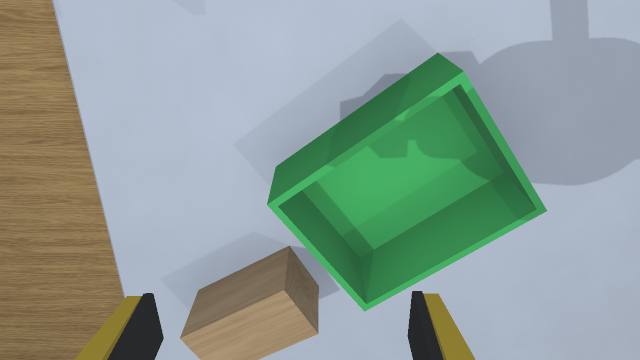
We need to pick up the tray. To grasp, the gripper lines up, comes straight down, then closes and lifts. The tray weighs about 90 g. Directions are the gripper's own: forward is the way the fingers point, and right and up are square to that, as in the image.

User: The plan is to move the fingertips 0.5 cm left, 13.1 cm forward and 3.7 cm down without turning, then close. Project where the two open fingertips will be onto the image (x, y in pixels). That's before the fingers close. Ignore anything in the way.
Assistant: (243, 196) and (352, 194)

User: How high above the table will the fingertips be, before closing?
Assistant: 3.2 cm

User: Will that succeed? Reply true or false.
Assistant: true
